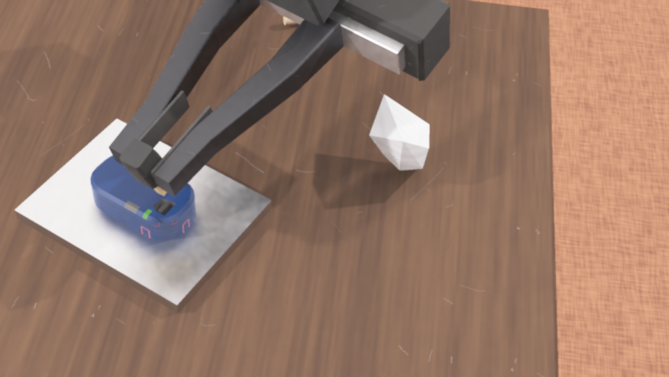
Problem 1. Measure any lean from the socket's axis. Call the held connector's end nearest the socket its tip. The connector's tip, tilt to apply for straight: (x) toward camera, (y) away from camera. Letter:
x
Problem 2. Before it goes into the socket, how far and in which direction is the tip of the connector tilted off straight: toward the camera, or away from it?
9° away from the camera
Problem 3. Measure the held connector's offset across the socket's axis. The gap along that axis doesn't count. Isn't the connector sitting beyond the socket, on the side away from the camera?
Yes
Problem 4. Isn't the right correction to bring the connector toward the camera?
Yes
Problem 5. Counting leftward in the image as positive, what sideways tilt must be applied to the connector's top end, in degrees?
-19°
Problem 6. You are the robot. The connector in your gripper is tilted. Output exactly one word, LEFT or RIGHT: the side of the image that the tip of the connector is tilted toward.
RIGHT
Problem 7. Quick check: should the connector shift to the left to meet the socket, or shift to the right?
It should shift to the left.
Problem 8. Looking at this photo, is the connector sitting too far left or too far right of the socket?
It's sitting too far right.
